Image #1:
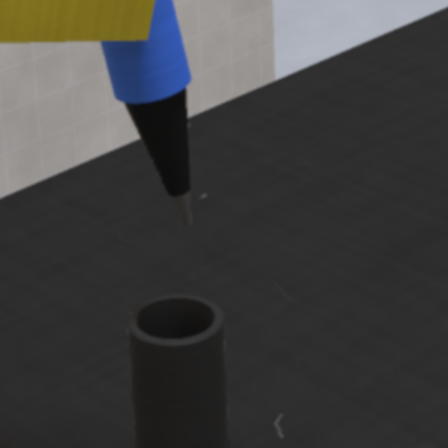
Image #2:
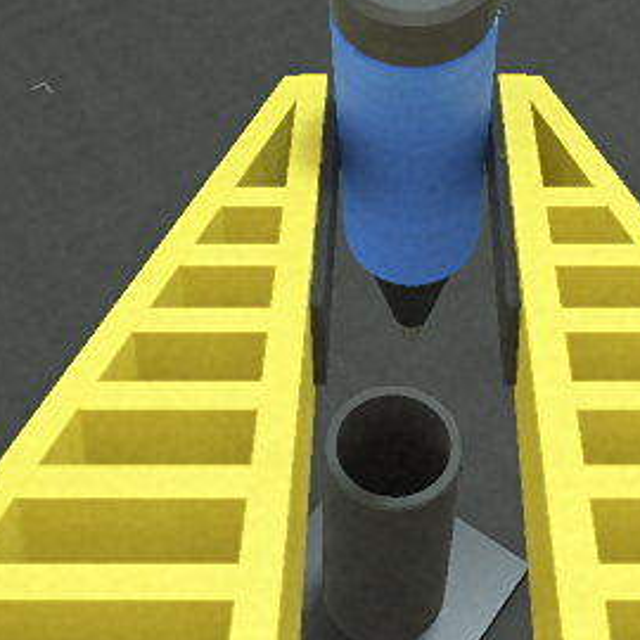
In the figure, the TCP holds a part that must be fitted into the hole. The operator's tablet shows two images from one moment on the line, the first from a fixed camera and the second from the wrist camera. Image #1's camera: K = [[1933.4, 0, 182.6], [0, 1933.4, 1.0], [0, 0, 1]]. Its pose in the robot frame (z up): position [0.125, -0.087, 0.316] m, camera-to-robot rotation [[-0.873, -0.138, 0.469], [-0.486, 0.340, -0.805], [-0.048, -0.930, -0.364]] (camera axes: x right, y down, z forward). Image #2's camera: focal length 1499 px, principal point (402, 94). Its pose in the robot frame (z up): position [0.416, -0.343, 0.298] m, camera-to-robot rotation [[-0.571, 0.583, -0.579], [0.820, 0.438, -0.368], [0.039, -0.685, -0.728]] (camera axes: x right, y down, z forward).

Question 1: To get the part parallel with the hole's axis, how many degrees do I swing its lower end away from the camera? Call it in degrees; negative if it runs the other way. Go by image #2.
-10
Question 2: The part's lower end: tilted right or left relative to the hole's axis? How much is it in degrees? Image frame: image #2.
Right, 2°
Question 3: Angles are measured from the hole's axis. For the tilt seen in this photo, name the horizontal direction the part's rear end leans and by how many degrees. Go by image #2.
Left, 2°
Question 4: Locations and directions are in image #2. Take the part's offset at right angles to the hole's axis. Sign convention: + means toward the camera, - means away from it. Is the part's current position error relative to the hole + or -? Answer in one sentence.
The error is -.
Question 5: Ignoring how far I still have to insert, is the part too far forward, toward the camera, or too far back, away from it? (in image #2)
It's too far back.
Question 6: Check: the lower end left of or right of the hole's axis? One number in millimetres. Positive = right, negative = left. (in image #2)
1
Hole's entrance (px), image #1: (175, 318)
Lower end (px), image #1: (187, 224)
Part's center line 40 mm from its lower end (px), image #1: (145, 56)
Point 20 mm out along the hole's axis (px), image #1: (170, 237)
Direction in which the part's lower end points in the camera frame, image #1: [0.22, 0.92, 0.33]
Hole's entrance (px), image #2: (393, 444)
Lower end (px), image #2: (410, 336)
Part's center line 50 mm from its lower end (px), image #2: (412, 153)
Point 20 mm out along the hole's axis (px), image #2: (398, 372)
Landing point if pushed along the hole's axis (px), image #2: (404, 423)
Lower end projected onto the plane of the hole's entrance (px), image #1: (192, 320)
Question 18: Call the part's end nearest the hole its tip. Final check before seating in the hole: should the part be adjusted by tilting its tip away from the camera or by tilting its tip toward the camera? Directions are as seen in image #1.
It should be adjusted by tilting its tip 2° away from the camera.
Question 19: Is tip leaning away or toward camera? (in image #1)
toward
